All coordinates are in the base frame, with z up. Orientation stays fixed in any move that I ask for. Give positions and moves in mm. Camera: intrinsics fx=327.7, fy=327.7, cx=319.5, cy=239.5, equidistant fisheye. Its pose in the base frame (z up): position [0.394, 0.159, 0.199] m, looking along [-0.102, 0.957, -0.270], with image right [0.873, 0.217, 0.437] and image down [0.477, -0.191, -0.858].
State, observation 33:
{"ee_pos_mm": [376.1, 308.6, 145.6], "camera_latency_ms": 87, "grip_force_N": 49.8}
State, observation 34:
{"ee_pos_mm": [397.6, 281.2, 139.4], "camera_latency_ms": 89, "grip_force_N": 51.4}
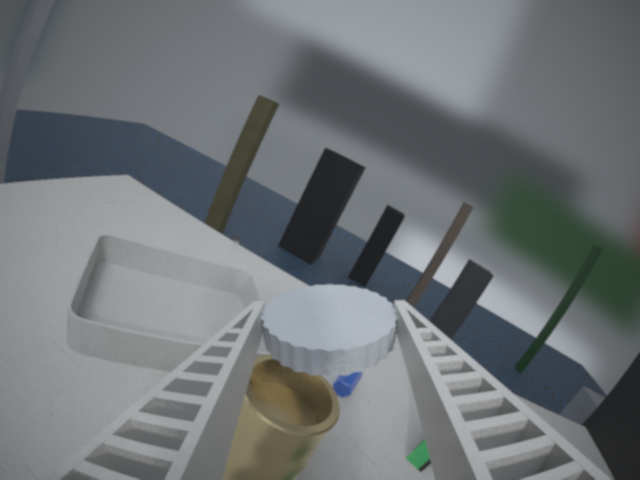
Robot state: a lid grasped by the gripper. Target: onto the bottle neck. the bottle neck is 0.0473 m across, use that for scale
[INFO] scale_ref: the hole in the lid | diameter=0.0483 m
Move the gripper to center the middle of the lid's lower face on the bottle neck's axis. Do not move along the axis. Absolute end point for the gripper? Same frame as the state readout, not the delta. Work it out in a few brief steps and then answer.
Now at [397.6, 281.2, 139.4]
Move by [-1.6, -9.0, 0.0]
x: 397.6 - 1.6 = 396.0
y: 281.2 - 9.0 = 272.2
z: 139.4 + 0.0 = 139.4
Answer: [396.0, 272.2, 139.4]

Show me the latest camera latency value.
89 ms
